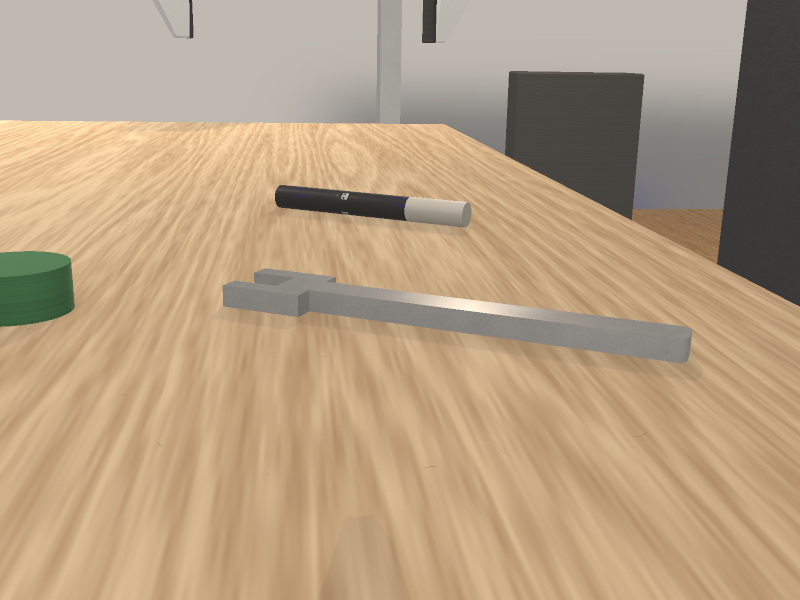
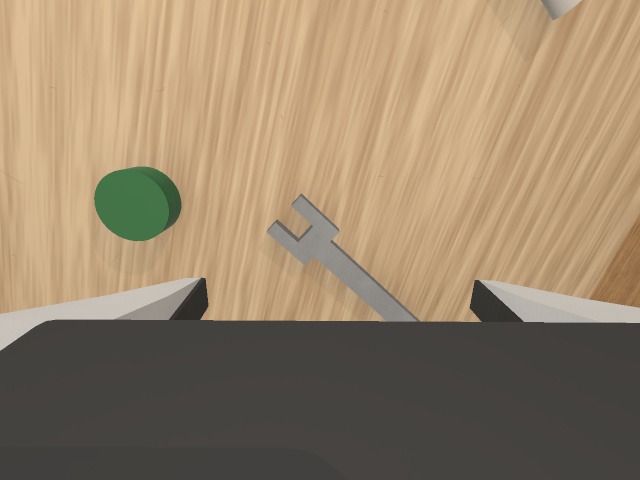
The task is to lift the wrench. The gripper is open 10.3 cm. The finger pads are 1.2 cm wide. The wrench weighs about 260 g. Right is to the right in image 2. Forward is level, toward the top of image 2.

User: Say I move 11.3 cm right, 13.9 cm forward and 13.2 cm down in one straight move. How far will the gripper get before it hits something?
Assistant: About 18.9 cm
